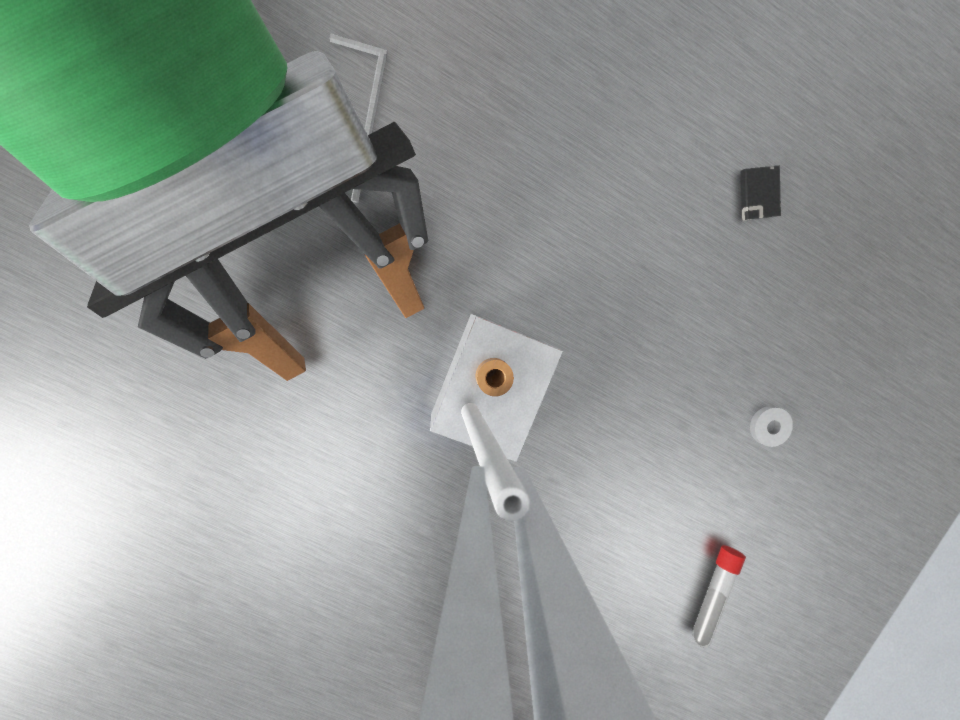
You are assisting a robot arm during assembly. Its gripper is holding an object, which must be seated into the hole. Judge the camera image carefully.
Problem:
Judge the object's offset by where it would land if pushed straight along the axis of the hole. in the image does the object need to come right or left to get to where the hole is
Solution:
right
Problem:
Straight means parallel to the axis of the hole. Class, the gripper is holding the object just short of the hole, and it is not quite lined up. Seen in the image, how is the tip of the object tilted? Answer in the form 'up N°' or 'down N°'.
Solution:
down 3°
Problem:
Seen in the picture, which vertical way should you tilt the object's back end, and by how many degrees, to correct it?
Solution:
Down, 3°
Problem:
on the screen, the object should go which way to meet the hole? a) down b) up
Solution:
b
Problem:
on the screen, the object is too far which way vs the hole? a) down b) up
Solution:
a
